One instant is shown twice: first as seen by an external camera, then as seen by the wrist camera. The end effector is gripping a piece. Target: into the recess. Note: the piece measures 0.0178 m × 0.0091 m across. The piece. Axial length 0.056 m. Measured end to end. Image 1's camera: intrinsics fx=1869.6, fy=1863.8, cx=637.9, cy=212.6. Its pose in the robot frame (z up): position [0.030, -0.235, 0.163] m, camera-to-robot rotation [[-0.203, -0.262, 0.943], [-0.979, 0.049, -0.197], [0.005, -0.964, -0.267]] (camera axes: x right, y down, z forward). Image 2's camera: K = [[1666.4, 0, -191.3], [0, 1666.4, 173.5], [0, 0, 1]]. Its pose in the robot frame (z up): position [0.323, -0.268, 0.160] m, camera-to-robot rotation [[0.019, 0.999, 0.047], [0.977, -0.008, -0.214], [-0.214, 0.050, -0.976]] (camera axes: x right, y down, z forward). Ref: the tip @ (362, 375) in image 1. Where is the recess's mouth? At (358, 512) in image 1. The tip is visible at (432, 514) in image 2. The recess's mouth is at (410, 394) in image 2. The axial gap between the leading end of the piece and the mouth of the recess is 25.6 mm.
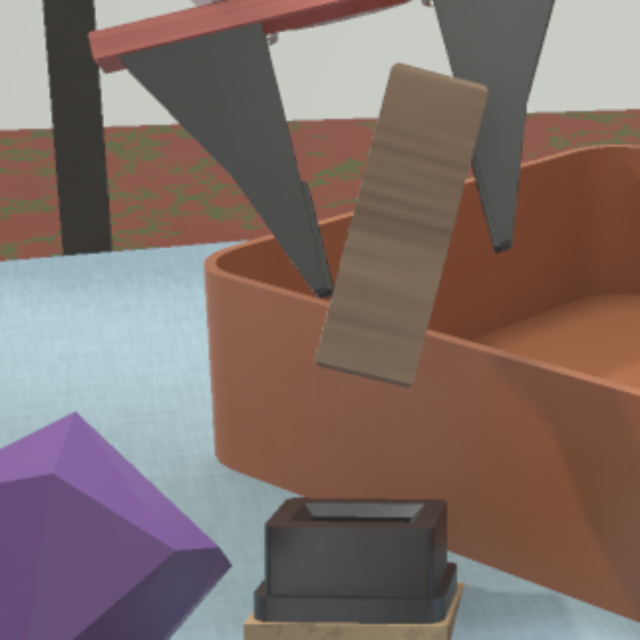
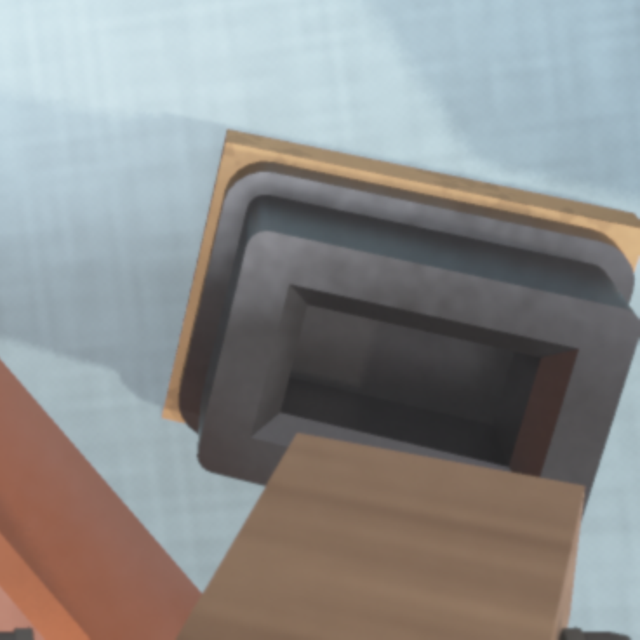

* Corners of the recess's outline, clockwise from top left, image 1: (312, 505), (412, 506), (404, 519), (302, 518)
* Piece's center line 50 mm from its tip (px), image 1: (431, 108)
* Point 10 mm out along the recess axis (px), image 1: (357, 458)
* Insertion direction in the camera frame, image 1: [-0.01, 1.00, 0.08]
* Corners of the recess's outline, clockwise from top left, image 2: (308, 312), (545, 366), (512, 477), (280, 421)
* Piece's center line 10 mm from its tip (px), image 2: (404, 587)
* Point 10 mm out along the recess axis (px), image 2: (422, 441)
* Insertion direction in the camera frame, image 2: [0.25, -0.23, 0.94]
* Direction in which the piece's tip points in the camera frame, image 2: [0.48, -0.28, 0.83]
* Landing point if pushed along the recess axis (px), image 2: (399, 381)
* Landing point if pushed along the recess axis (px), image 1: (363, 513)

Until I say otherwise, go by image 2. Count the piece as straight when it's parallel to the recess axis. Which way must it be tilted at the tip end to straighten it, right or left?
left

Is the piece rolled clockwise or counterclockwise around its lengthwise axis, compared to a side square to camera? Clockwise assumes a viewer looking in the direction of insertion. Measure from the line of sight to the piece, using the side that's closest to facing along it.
Counterclockwise

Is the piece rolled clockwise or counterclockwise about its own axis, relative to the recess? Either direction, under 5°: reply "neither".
Counterclockwise

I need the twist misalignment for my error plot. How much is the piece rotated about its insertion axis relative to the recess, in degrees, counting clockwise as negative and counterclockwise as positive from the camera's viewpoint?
9.7°

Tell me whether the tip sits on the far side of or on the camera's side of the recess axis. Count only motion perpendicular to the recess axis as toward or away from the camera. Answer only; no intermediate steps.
Camera's side

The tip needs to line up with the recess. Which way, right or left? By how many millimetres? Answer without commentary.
Right, 0.6 mm

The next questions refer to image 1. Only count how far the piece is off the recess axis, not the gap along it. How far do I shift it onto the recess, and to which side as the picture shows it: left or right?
0.9 mm to the left

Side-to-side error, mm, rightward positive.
0.9 mm
